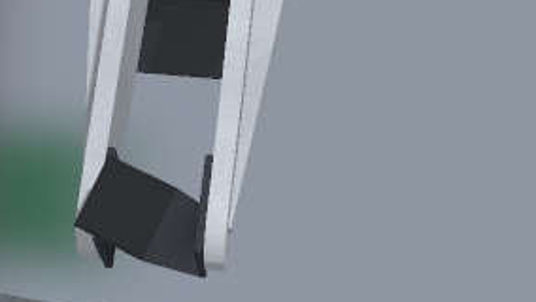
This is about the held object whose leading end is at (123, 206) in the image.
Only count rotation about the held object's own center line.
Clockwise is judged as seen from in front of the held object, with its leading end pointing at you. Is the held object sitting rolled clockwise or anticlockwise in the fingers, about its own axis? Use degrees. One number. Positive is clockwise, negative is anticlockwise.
21

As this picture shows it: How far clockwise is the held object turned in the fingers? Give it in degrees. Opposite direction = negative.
21
